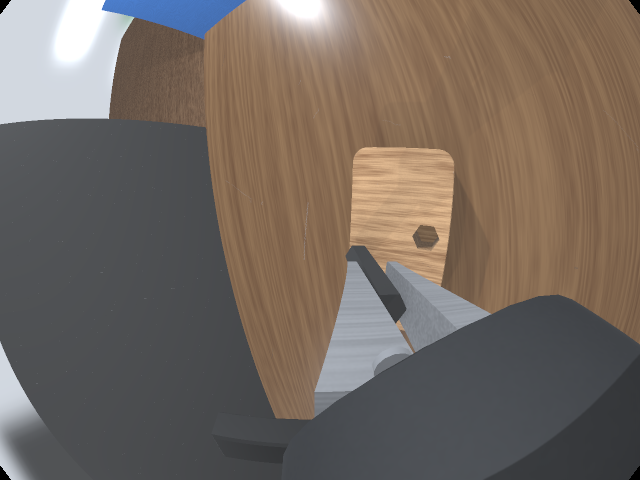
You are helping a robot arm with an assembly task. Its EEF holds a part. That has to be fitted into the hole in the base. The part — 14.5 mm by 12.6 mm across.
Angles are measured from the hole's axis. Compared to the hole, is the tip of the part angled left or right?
Left.
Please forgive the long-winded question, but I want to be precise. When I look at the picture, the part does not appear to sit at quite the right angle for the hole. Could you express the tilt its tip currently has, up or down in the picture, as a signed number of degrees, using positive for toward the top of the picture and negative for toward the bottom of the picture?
+2°
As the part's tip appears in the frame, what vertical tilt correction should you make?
Tip tilted down
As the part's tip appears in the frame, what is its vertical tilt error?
Tip tilted up
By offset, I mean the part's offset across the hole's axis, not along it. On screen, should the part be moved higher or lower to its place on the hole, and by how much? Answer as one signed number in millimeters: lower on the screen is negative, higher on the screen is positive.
+13.6 mm
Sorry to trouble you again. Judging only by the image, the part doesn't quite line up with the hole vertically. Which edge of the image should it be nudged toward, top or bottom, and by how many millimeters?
Top, 13.6 mm
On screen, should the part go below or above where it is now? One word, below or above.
above
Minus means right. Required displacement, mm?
-37.5 mm
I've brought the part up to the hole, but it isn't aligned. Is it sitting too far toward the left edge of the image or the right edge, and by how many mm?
The left edge, 37.5 mm
